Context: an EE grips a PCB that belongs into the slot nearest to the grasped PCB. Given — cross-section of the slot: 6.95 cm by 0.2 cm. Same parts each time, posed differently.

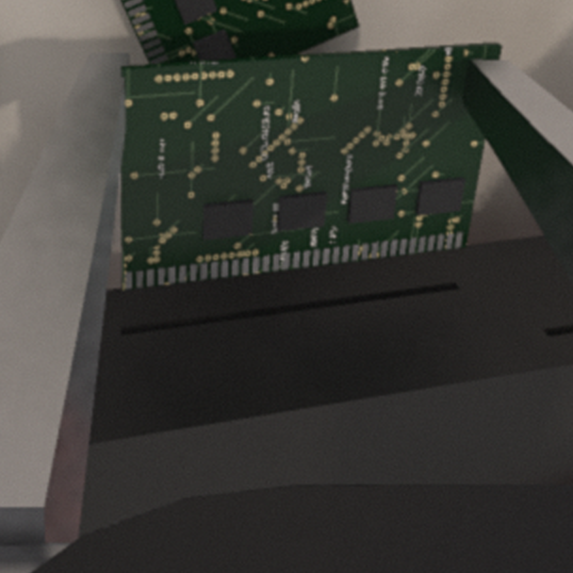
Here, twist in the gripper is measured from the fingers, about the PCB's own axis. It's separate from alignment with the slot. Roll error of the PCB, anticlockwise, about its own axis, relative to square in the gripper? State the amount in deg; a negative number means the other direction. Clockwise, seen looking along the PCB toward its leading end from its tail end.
10.9

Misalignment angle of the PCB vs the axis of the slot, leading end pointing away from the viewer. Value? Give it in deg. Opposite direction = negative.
0.1

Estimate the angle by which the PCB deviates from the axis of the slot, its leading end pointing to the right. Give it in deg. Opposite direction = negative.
0.0
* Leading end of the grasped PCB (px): (301, 265)
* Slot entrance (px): (297, 307)

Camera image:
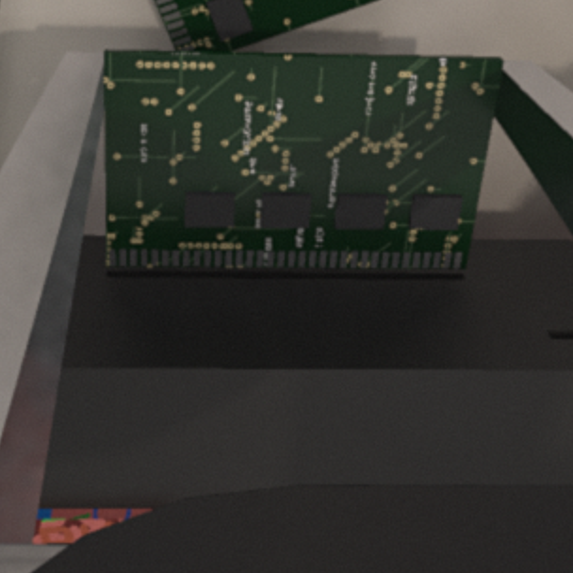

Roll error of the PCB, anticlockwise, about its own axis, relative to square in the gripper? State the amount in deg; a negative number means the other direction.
0.0

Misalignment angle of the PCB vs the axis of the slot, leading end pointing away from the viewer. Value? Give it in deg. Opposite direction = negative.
0.1

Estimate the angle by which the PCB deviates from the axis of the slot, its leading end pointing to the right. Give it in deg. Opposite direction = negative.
0.0
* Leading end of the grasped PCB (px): (287, 265)
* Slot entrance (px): (287, 275)

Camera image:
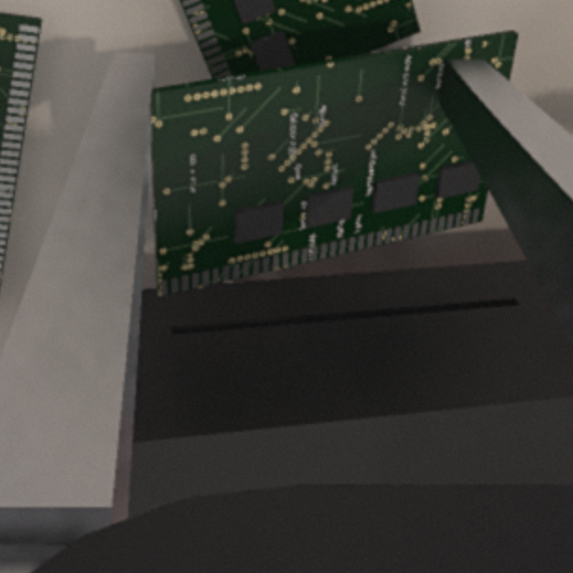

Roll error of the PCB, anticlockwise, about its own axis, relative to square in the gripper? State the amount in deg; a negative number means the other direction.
15.5

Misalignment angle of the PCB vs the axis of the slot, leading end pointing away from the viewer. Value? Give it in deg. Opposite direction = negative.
5.7

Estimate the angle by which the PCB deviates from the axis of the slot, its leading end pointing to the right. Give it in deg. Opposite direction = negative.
0.7
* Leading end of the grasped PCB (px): (328, 255)
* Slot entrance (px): (350, 315)

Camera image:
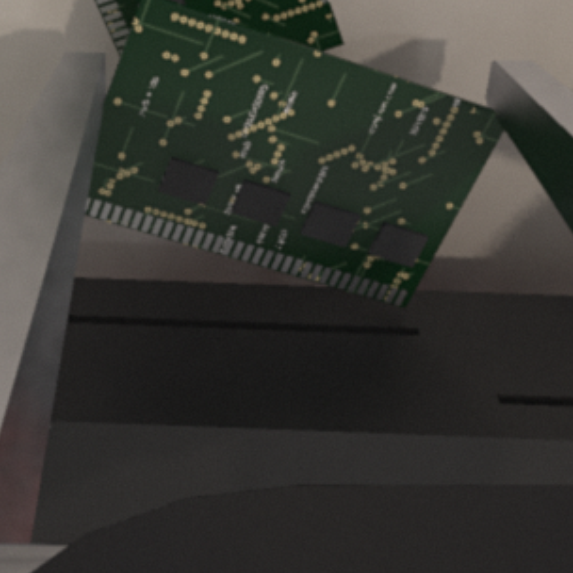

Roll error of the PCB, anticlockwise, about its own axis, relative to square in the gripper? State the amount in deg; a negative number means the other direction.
0.1

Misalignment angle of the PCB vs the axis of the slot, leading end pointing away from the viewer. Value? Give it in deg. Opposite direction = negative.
-2.9

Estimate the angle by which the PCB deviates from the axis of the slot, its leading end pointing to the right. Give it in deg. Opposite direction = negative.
-18.3
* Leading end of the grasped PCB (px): (240, 258)
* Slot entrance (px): (237, 325)

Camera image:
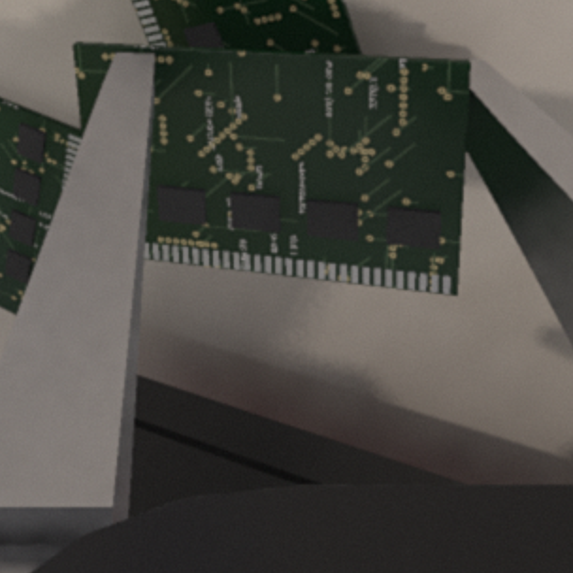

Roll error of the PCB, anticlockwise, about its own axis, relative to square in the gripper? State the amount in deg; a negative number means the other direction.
-15.9

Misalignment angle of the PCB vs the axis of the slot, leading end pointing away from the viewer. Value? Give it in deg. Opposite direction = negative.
-5.8

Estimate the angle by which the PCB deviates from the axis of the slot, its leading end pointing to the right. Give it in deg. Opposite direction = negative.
4.4
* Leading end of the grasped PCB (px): (266, 271)
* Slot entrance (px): (274, 471)

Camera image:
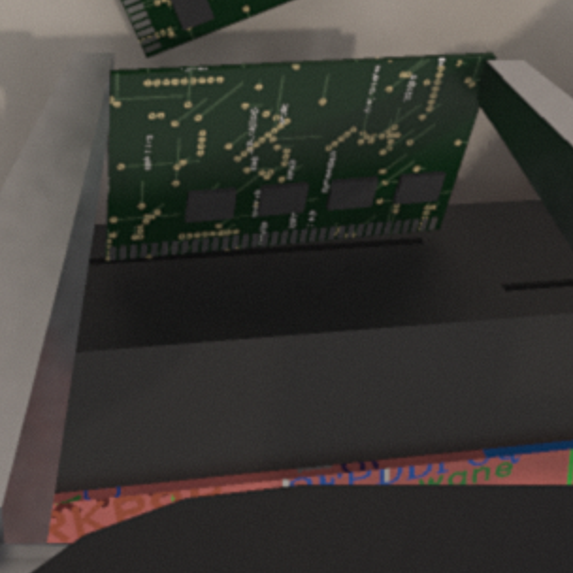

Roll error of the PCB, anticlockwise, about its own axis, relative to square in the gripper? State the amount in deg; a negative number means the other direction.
9.3

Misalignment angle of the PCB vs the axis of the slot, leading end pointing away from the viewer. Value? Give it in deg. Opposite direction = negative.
10.4

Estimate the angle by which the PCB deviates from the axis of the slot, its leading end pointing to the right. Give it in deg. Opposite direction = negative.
-3.9
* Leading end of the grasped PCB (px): (279, 242)
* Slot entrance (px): (258, 251)

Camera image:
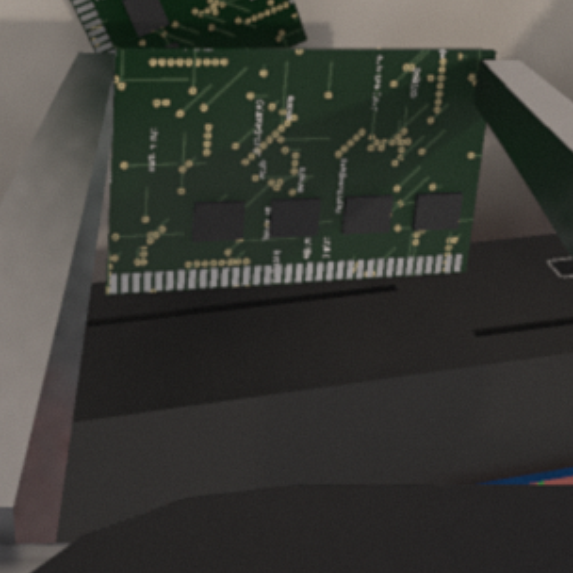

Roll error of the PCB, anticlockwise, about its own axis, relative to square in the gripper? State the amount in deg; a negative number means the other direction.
9.8

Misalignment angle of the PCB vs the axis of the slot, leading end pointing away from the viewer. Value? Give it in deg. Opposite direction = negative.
-8.8

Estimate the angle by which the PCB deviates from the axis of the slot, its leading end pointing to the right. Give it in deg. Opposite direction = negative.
-0.4
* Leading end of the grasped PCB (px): (293, 281)
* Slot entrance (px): (240, 305)

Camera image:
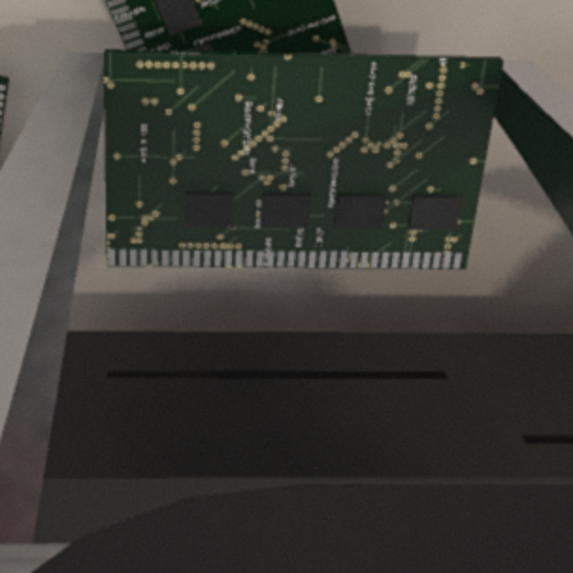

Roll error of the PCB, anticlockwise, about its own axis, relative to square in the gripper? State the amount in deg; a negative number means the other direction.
0.0

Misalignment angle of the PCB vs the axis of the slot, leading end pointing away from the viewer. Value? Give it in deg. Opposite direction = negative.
0.0

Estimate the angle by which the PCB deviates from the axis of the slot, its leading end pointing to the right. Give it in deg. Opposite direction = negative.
0.0
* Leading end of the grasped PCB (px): (287, 265)
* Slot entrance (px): (277, 374)
